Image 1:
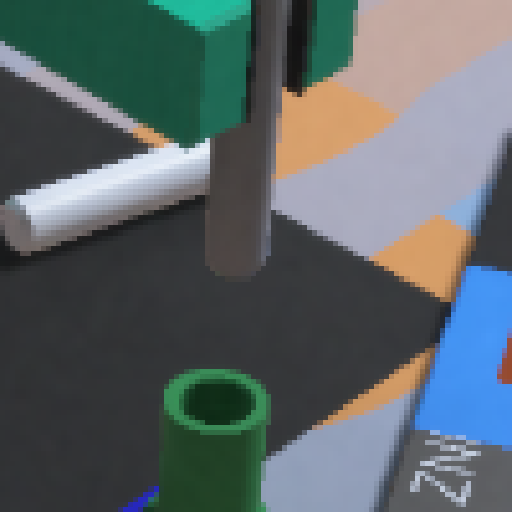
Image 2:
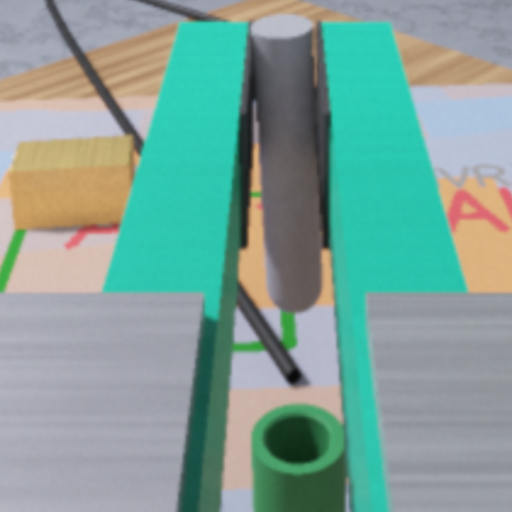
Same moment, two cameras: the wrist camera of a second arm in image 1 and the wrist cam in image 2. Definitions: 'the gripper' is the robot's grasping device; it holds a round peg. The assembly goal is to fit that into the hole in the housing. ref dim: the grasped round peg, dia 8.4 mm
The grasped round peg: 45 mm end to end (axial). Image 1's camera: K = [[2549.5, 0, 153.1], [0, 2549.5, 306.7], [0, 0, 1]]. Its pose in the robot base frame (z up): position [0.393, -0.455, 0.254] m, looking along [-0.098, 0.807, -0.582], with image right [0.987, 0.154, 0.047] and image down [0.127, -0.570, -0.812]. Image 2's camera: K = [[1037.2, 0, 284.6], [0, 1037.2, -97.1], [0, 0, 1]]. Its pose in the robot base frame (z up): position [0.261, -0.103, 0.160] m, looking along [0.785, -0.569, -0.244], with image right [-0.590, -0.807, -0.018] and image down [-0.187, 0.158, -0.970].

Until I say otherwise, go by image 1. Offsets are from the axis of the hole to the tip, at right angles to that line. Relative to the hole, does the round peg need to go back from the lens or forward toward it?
Back from the lens, 0.9 mm.
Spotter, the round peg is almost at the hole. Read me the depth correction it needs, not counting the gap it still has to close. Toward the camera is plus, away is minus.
-0.9 mm
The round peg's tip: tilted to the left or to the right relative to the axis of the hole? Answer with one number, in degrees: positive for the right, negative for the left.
0
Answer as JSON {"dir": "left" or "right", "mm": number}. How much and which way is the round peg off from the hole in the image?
{"dir": "right", "mm": 1.1}
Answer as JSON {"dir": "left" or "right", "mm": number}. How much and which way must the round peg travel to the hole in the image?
{"dir": "left", "mm": 1.1}
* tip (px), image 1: (233, 274)
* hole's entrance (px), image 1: (216, 400)
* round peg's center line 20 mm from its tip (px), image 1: (244, 141)
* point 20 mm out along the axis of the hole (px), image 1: (225, 279)
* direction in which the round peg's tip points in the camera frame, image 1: [-0.05, 0.83, 0.55]
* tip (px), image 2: (295, 307)
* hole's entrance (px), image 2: (298, 436)
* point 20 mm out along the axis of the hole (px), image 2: (296, 322)
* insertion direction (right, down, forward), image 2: [0.02, 0.97, 0.24]
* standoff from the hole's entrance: 21.6 mm
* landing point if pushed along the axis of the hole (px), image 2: (297, 430)
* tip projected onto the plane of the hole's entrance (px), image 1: (223, 405)
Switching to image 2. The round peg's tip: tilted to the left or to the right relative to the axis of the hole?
right
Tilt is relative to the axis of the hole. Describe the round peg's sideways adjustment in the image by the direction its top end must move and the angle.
Right, 2°
